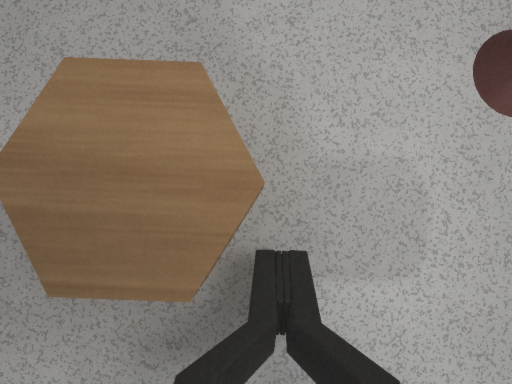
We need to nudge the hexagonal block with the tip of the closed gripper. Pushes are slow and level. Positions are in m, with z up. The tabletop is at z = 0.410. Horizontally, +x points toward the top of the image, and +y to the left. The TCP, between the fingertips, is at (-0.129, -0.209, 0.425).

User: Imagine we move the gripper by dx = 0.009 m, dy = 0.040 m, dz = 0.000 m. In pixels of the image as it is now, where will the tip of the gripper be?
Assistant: (177, 246)

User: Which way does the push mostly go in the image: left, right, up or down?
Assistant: left

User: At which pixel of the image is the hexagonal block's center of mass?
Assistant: (145, 182)

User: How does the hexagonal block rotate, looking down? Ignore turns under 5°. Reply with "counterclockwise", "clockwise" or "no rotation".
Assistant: clockwise
